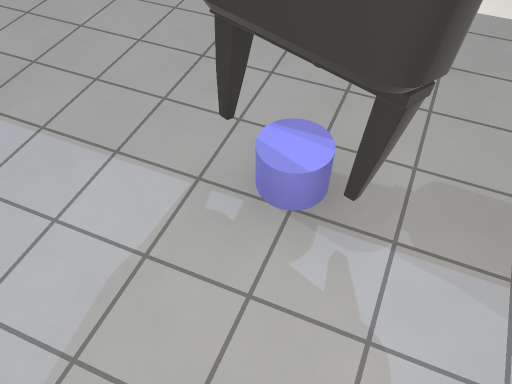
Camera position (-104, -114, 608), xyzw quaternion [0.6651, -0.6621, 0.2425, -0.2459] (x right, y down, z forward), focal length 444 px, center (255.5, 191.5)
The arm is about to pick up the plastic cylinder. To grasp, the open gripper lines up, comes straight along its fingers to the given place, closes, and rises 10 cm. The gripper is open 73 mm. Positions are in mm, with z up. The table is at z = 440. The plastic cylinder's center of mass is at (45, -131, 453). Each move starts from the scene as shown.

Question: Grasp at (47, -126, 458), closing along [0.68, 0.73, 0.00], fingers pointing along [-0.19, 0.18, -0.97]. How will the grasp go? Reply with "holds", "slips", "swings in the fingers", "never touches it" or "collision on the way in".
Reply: holds

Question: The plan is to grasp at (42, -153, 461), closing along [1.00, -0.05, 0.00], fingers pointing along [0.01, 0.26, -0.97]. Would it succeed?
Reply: No

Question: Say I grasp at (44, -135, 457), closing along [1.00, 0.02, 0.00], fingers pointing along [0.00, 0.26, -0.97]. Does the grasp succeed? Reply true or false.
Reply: true

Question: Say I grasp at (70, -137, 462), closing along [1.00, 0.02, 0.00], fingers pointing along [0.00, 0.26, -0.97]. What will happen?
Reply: A finger hits the plastic cylinder on the way in.

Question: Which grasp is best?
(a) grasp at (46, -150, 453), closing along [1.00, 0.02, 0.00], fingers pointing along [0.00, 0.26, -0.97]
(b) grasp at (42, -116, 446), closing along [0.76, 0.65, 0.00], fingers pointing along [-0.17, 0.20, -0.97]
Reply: (b)

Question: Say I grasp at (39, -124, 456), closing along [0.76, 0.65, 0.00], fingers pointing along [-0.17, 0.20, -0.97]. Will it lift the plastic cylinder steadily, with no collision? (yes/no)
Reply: yes

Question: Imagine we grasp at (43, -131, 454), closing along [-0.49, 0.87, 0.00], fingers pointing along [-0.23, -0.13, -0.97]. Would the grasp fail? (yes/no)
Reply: no
